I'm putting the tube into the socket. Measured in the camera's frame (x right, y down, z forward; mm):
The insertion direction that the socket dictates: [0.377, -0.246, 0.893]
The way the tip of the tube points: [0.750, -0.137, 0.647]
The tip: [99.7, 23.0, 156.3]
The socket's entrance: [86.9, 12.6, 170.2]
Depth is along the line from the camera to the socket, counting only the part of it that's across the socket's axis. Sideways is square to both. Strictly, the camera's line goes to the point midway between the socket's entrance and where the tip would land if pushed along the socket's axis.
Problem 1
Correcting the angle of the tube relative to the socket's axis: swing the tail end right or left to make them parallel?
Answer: right

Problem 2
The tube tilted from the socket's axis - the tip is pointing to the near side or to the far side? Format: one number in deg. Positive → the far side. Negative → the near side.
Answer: 14

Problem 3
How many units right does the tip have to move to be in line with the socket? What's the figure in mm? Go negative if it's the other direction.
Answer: -13.4

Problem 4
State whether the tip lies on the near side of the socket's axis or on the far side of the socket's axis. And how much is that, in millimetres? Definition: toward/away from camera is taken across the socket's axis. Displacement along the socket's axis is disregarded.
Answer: far side, 13.4 mm
